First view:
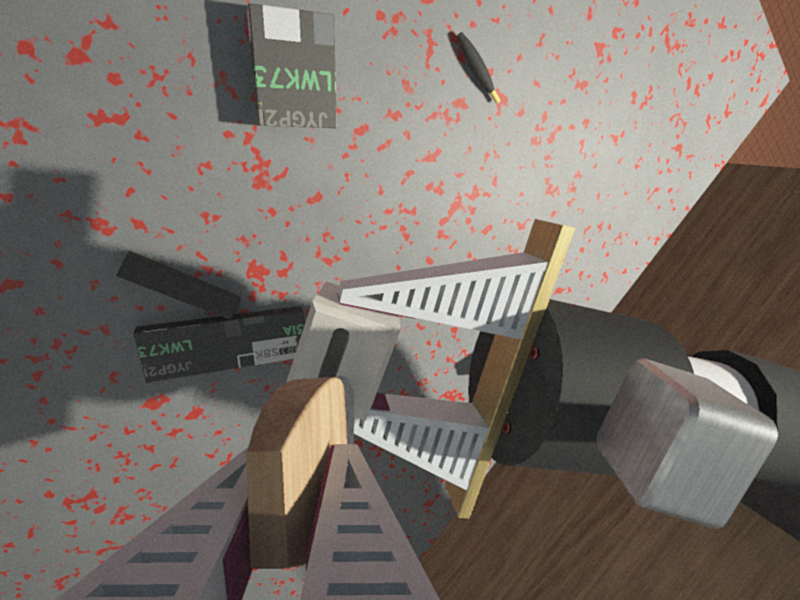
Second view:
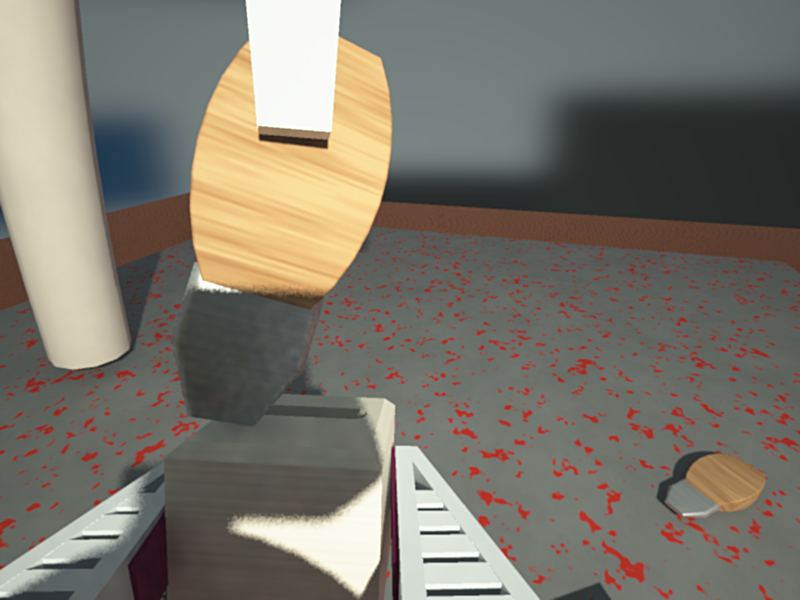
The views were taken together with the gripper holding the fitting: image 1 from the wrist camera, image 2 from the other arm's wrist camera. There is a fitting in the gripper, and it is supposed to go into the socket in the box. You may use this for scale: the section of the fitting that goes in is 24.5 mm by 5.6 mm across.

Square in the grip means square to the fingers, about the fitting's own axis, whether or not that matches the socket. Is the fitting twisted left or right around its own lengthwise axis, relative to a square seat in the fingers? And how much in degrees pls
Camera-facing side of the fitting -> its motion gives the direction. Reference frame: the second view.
4° right
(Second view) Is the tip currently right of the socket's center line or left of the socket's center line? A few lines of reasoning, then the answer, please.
Tip at (221, 419), socket at (308, 411)
Gap along the axis ≈ 1.8 mm
Pushed straight in, it lands at (221, 429)
Its miss has a component of 86.5 px left
Scale that way ≈ 5.26 px/mm
Offset = 86.5 / 5.26 = 16.4 mm
Answer: Left
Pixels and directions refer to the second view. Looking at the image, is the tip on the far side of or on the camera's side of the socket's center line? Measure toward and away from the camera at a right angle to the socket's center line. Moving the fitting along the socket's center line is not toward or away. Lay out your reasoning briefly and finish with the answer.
The second view: tip at (221, 419), socket at (308, 411)
The first view: tip at (350, 405), socket at (332, 360)
Let g be the gap along the axis, d the offset away from the second view's camera, and s the offset to the right in the second view
s ≈ -16.4 mm
In the second view it looks -0.7 mm out along the axis: 0.94 g + 0.34 d + 0.03 s = -0.7
In the first view it looks 10.8 mm across the axis (right is positive): -0.94 d - 0.33 s = 10.8
Solving: g = 1.9 mm, d = -5.7 mm
Answer: Camera's side
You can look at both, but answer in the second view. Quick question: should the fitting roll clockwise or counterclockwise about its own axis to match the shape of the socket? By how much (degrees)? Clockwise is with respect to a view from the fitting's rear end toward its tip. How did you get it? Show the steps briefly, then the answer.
Across its tip, its midline runs from (187, 414) to (254, 424)
Matched to the socket, that would run from (191, 411) to (252, 428)
So it's rolled about 24° counterclockwise
Answer: 24° clockwise
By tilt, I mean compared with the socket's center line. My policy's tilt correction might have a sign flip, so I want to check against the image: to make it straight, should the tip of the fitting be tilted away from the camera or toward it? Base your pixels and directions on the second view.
The tip should be tilted away from the camera.
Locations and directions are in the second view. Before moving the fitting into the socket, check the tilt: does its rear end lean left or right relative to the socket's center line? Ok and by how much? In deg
16° right
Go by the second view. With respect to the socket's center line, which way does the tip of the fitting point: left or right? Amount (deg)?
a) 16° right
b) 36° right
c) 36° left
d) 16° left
d
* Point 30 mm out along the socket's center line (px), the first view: (319, 402)
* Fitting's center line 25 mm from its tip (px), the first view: (334, 424)
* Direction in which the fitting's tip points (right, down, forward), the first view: [0.06, 0.02, 1.00]
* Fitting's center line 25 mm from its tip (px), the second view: (259, 291)
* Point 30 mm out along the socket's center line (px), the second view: (309, 270)
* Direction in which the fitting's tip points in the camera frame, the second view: [-0.26, 0.96, -0.09]
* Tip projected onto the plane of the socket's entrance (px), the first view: (350, 402)
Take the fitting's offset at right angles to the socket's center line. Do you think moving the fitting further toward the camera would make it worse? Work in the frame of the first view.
No
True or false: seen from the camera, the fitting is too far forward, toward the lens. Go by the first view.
False
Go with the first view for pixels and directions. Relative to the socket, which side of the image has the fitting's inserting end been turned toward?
Right
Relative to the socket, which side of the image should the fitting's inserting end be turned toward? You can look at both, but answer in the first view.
Left
